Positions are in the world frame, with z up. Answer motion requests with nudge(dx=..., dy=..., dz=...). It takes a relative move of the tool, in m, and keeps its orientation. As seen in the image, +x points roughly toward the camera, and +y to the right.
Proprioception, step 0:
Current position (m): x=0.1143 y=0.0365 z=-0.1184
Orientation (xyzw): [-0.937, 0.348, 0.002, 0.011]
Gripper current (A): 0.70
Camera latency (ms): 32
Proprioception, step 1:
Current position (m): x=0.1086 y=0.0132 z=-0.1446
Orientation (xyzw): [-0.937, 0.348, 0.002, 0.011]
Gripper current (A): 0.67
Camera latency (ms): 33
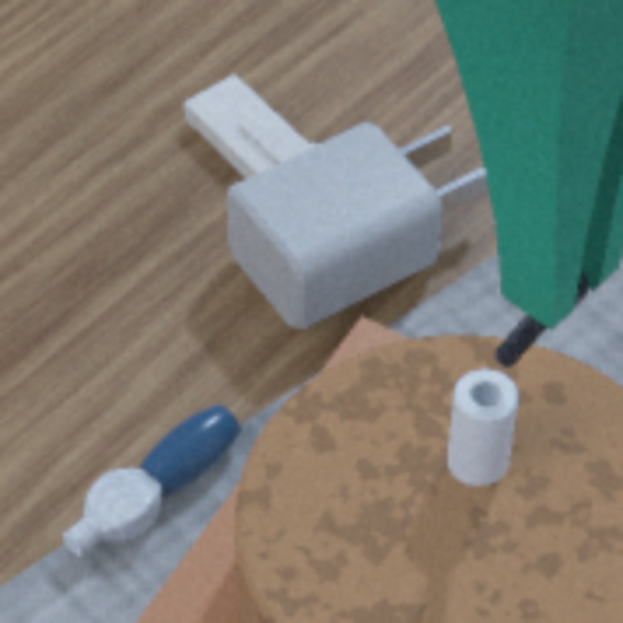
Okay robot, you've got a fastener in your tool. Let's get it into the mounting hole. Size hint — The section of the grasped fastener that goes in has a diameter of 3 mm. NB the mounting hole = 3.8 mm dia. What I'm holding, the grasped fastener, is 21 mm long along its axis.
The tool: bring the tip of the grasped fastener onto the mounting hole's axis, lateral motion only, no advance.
nudge(dx=0.0029, dy=-0.0021, dz=0.0000)
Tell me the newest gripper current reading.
0.67 A
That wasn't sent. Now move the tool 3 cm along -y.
nudge(dx=0.0000, dy=-0.0300, dz=0.0000)
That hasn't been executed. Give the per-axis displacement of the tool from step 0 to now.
x=-0.0057 y=-0.0233 z=-0.0262
